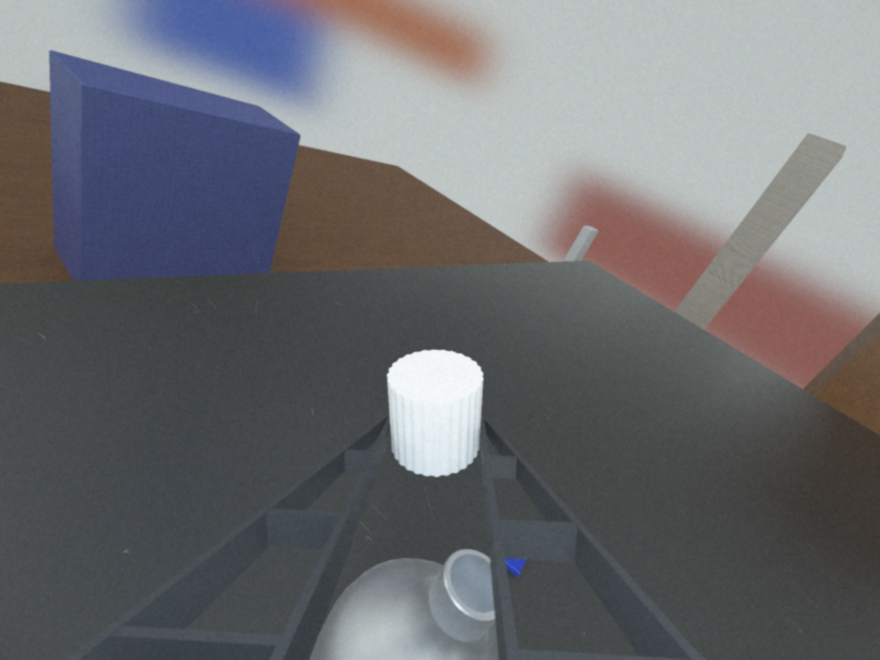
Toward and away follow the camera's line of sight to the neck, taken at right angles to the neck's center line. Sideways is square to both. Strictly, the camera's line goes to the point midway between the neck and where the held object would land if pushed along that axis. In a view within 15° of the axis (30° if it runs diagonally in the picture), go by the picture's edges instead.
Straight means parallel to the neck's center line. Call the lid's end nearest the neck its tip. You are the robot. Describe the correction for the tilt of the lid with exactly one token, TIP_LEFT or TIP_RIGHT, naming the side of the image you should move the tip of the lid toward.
TIP_LEFT
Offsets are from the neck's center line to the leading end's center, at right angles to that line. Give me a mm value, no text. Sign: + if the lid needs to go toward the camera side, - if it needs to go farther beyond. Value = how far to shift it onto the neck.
12
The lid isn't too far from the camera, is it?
Yes, it is.
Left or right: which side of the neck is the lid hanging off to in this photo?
left
